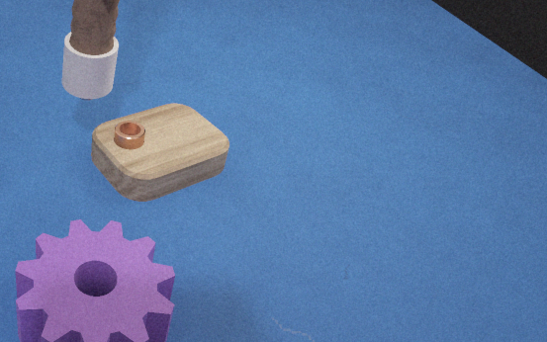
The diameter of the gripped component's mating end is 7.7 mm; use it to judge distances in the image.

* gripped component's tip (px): [86, 94]
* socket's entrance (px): [130, 129]
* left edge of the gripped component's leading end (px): [76, 93]
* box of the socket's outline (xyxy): [119, 122, 140, 135]
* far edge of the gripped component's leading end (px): [87, 88]
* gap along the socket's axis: 14.9 mm
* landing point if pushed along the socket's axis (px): [84, 125]

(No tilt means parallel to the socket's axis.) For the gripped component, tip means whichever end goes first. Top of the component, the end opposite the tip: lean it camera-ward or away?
Away

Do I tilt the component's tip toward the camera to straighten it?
Yes.

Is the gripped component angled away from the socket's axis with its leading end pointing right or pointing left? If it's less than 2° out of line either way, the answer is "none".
left

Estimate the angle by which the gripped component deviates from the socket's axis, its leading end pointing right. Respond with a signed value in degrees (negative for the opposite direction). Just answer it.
-3
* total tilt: 7°
